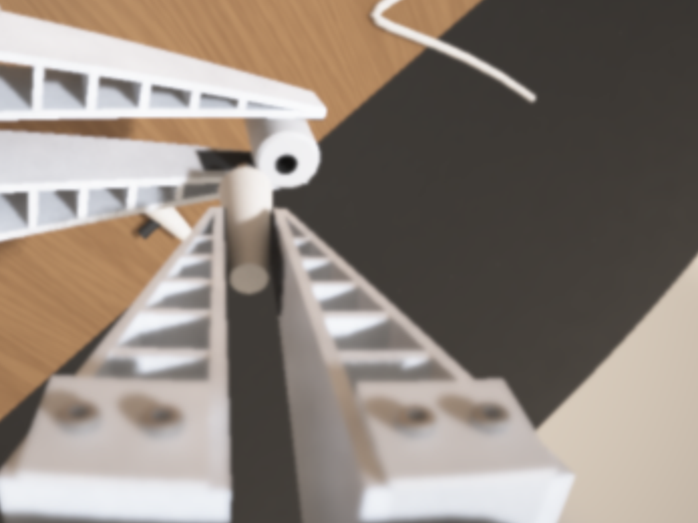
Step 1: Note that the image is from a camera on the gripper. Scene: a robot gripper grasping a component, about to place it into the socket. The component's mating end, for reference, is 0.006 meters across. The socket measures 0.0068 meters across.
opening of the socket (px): (286, 164)
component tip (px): (244, 173)
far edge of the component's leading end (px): (247, 182)
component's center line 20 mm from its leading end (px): (246, 214)
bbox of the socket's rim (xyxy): [274, 153, 298, 175]
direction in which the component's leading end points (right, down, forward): [0.00, -0.58, 0.82]
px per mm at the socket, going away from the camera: 3.1
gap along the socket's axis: 2 mm
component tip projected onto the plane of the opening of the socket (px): (243, 168)
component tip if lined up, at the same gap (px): (287, 168)
